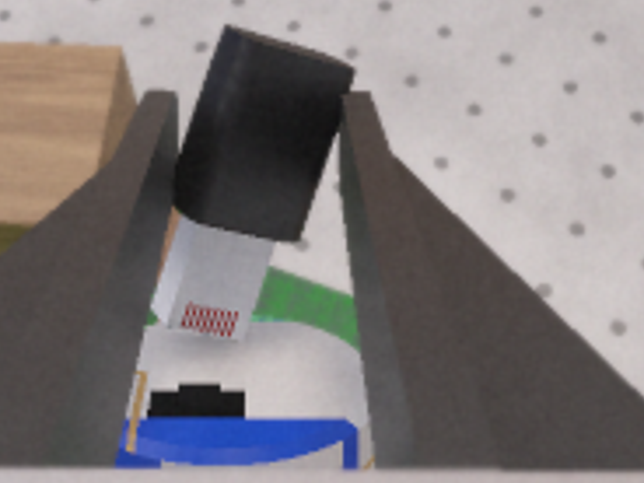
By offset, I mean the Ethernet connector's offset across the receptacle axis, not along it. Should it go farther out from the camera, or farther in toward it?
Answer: Farther in toward the camera, 15.2 mm.

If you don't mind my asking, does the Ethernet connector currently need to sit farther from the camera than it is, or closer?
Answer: closer

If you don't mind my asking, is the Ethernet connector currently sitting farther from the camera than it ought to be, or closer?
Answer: farther

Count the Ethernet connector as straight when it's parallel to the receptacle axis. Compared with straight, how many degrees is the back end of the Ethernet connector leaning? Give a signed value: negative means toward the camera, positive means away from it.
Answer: +5.7°

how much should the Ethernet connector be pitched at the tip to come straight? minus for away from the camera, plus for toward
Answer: -5.7°

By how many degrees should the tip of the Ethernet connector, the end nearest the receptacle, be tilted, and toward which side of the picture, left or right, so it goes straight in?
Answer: 18.8° to the right

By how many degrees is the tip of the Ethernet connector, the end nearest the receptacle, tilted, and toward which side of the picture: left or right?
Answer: 18.8° to the left

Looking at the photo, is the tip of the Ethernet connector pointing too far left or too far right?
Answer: It's pointing too far left.
